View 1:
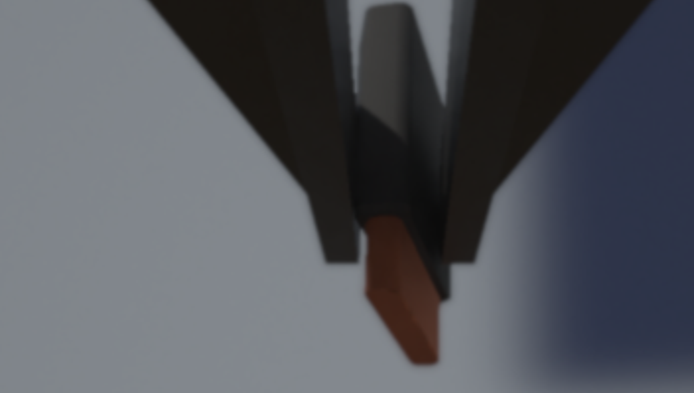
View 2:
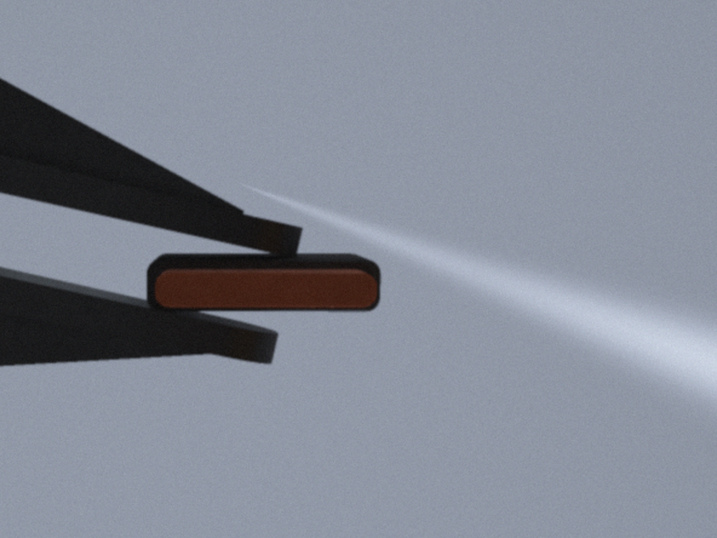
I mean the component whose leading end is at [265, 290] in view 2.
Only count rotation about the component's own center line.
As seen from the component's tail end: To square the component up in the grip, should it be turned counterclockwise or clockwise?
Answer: counterclockwise
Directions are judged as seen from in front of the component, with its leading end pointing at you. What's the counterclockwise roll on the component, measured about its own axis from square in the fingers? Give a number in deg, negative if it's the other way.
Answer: 12
